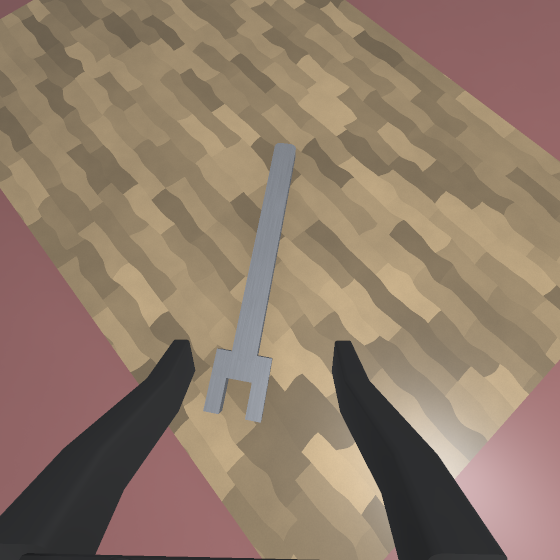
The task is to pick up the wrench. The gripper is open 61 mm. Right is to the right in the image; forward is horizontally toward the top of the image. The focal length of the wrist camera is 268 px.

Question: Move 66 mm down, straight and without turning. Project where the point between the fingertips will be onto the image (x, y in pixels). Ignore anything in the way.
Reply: (270, 351)

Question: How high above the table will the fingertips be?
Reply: 24 mm

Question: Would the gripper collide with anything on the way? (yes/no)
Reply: no
